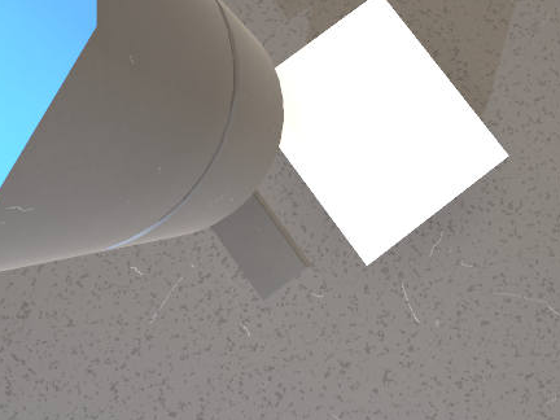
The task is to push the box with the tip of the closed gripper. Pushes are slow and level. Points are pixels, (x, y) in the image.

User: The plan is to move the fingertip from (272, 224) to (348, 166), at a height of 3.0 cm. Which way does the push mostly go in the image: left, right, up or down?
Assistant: right

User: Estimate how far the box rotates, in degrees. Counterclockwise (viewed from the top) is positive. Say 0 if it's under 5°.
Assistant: 0
